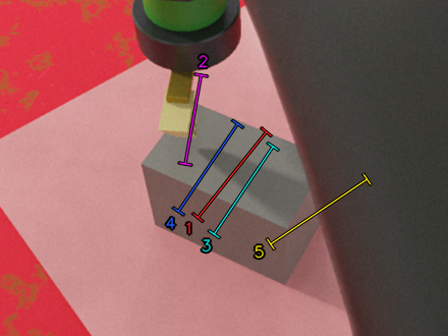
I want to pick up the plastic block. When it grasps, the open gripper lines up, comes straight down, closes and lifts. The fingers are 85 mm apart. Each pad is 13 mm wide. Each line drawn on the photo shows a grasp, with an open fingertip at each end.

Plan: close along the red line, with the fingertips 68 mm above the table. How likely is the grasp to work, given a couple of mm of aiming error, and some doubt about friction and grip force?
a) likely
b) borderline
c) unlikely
a
